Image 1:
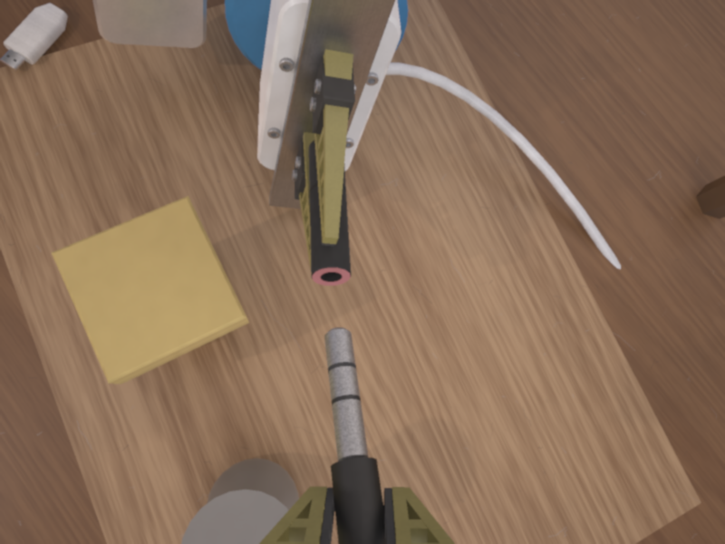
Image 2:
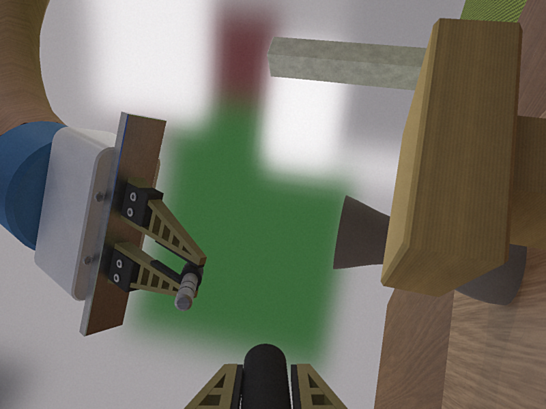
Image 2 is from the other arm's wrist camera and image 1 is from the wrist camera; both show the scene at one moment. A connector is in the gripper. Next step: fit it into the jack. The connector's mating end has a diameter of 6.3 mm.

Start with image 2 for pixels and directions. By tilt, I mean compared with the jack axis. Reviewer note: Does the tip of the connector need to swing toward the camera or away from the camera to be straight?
The tip needs to swing 4° away from the camera.
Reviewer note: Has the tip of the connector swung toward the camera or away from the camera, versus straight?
The tip has swung 4° toward the camera.
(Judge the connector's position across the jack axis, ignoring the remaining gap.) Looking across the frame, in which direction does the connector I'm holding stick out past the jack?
To the left.
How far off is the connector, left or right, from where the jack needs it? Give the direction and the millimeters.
29.6 mm left
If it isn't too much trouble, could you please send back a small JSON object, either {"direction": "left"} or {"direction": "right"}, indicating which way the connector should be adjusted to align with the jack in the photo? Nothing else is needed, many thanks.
{"direction": "right"}
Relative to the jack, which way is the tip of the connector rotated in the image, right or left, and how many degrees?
Right, 4 degrees
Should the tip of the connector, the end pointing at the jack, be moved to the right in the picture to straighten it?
No
